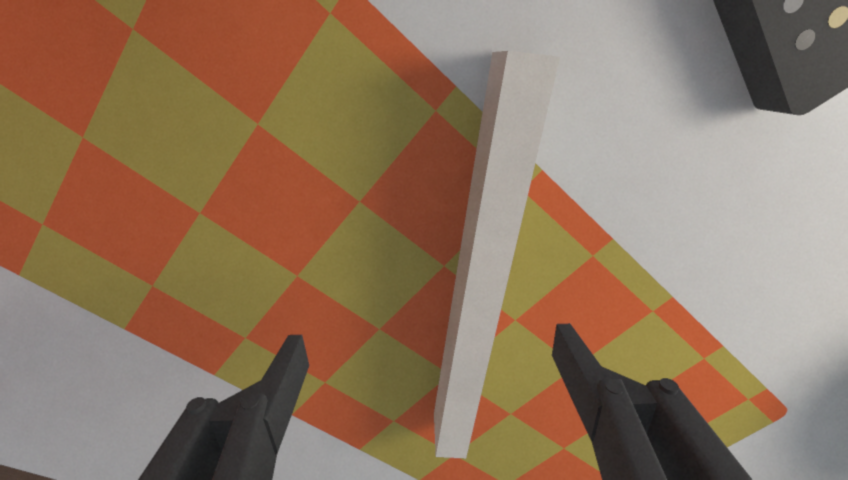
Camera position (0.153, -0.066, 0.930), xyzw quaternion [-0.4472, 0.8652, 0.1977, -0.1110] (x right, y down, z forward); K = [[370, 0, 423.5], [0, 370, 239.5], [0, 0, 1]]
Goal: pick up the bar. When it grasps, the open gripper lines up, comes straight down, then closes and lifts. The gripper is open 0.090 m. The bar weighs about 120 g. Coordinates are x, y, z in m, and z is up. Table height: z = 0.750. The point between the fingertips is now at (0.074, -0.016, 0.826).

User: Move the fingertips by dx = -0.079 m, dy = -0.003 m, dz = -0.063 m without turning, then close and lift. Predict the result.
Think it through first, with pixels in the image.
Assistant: Open fingertips: (430, 355) and (582, 349)
Their height above the table: 0.013 m
Way in: clear.
The fingers overlap it by 0.018 m from their tips.
Width at the pads: 0.019 m
Once gripped, the pads press on it head-on.
Weight: about 120 g
Center of mass: (476, 293), 0.046 m horizontally from the middle of where it's gripped
The pads can hold that.
Answer: It's held firmly, and lifts cleanly.
